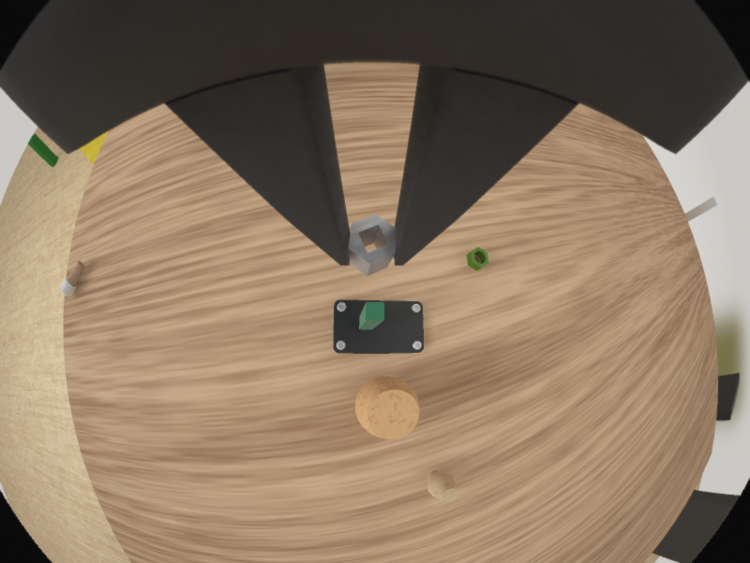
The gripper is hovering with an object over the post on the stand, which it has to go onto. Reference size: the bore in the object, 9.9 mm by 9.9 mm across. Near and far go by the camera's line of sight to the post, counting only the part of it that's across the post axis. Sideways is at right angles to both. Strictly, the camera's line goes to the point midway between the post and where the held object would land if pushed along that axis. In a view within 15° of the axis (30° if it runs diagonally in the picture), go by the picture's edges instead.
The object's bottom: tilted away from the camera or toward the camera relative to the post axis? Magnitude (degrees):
Away, 6°
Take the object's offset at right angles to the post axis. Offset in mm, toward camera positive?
-25.8 mm
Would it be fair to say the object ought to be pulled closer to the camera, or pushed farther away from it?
pulled
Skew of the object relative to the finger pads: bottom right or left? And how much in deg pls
Left, 4°
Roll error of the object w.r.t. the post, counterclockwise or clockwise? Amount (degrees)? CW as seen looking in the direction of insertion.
Counterclockwise, 25°
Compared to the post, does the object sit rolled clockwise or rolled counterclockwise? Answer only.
Counterclockwise
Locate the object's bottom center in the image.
(369, 254)
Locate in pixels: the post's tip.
(375, 311)
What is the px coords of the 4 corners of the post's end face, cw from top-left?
(365, 302), (384, 302), (384, 320), (365, 320)
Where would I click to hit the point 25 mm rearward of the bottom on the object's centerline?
(372, 239)
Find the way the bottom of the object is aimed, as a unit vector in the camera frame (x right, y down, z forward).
[-0.07, 0.18, 0.98]
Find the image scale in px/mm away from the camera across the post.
1.9
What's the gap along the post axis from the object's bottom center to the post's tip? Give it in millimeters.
Unclear when looking along the axis: roughly 0 to 13 mm. A side view would settle it.
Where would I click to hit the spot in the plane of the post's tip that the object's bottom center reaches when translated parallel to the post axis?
(368, 257)
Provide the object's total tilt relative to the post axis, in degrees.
6°
